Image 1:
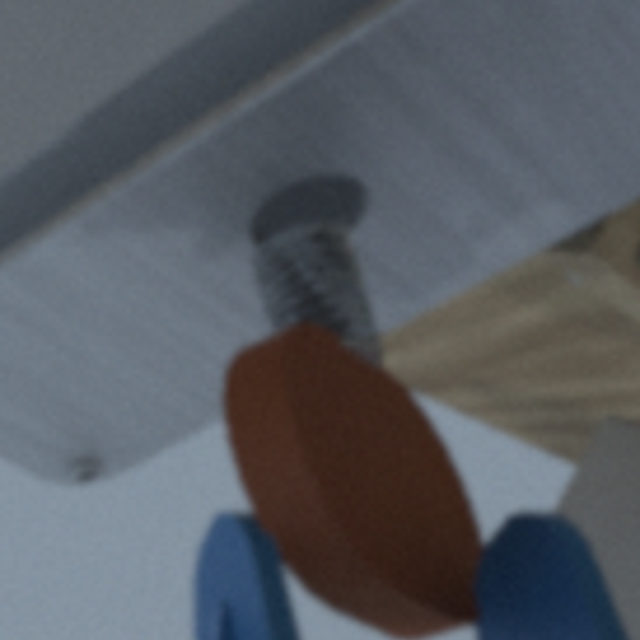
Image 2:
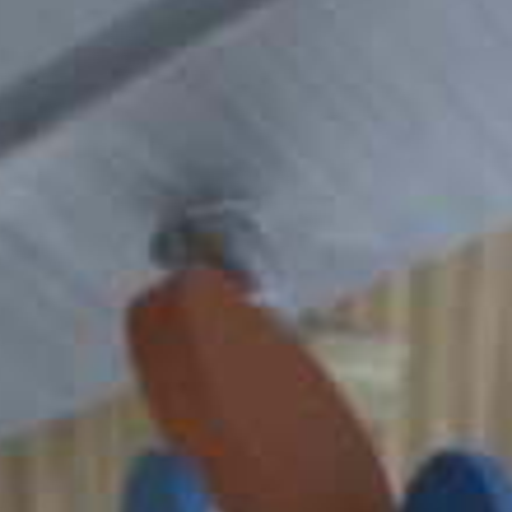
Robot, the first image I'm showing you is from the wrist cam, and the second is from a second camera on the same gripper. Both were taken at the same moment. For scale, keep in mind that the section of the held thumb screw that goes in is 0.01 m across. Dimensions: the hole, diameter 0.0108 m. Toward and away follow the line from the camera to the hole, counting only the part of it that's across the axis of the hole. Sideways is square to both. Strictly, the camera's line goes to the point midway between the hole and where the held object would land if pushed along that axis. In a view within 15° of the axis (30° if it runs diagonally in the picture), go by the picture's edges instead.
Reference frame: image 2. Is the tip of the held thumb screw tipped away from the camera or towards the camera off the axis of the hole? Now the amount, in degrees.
Away, 5°
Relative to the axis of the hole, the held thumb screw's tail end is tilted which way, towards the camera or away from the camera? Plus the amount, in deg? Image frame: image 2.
Towards, 5°
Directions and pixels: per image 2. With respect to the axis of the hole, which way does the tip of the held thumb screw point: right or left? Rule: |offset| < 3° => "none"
Left
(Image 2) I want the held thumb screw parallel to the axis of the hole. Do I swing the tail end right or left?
Left
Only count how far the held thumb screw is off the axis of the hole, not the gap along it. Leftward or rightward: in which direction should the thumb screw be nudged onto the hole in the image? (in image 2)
Leftward
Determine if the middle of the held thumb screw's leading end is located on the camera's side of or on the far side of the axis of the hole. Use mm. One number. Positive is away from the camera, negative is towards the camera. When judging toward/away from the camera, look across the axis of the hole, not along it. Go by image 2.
-3.4
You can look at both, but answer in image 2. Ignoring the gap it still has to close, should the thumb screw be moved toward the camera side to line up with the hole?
No
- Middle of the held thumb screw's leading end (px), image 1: x=301, y=249
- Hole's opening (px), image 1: x=309, y=215
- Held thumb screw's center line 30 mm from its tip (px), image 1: x=370, y=521
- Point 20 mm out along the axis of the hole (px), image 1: x=370, y=378
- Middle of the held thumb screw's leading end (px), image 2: x=214, y=233
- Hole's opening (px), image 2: x=202, y=246
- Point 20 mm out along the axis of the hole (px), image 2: x=228, y=402
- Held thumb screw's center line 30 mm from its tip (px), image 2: x=278, y=460
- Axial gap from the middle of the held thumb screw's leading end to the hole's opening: 1.3 mm
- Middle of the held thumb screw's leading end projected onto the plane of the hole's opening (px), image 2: x=213, y=224
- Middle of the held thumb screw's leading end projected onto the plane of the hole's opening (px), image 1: x=297, y=240
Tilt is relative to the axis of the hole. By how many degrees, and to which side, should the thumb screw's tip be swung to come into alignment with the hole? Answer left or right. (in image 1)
5 degrees, left
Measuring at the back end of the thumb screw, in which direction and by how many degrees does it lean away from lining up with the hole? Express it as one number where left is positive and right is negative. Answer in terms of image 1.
+5°
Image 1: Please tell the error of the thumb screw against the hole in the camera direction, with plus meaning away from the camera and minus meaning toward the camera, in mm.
+3.2 mm
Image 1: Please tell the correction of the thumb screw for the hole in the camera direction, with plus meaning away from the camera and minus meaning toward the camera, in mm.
-3.2 mm
